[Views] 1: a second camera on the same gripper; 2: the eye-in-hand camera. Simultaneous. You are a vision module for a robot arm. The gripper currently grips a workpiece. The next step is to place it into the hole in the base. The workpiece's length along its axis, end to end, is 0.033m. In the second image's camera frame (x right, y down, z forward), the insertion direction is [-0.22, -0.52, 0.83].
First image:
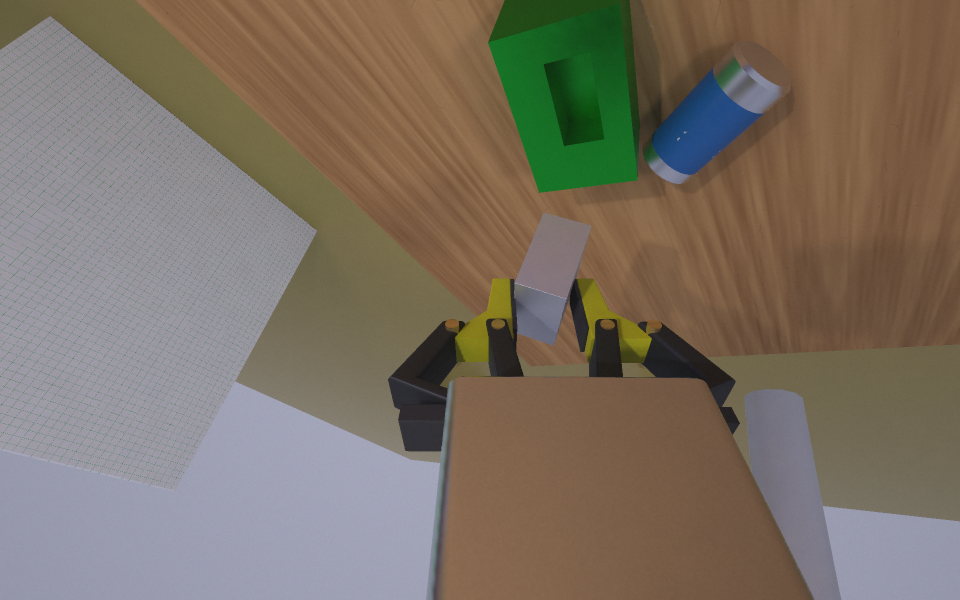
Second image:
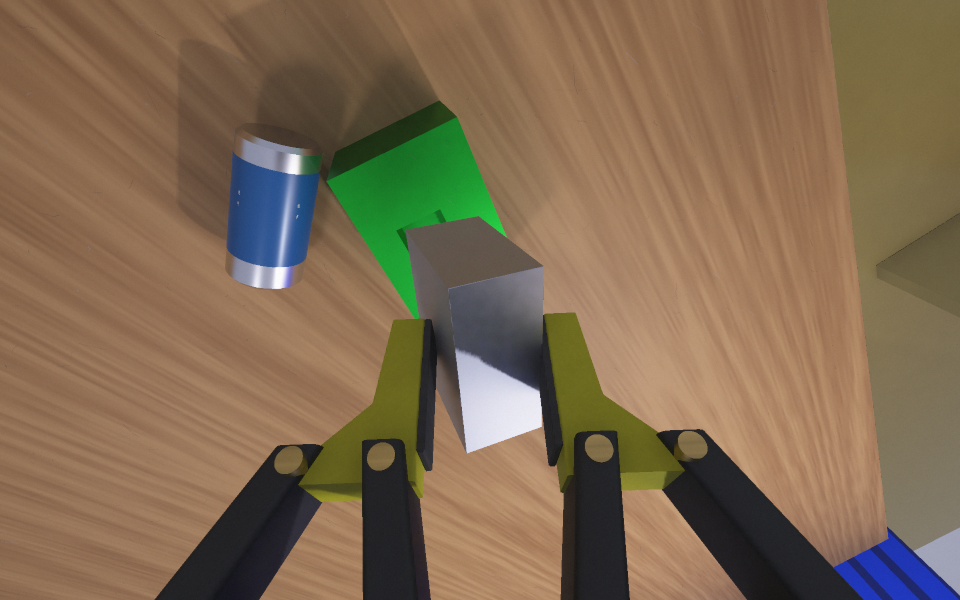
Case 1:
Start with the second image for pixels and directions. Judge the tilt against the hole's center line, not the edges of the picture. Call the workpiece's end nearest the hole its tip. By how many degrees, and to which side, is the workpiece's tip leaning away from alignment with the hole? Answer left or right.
10 degrees, left
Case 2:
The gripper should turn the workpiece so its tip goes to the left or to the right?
So the tip goes to the right.
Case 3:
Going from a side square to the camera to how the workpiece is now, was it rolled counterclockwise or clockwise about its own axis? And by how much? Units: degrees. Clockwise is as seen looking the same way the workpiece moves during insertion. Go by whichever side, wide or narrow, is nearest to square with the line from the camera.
Clockwise, 25°
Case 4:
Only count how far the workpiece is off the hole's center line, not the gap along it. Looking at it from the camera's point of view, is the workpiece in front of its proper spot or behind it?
front
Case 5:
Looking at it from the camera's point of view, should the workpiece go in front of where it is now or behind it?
behind
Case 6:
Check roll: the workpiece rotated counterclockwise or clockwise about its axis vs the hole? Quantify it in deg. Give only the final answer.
Clockwise, 20°
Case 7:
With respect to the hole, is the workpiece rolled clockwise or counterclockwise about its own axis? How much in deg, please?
Clockwise, 20°
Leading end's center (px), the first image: [560, 250]
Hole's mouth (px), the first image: [575, 104]
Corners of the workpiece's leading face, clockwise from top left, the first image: [543, 212], [591, 225], [574, 282], [536, 270]
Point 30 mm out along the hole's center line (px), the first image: [568, 148]
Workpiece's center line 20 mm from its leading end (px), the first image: [546, 290]
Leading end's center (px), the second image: [450, 296]
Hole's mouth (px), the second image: [440, 261]
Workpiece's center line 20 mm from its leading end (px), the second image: [478, 335]
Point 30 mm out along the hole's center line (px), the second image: [452, 298]
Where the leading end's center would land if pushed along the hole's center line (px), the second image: [424, 211]
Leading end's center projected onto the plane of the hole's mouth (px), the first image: [576, 147]
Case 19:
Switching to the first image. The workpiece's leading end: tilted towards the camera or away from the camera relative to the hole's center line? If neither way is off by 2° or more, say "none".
Towards
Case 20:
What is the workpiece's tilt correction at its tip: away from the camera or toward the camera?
The tip needs 3° away from the camera.
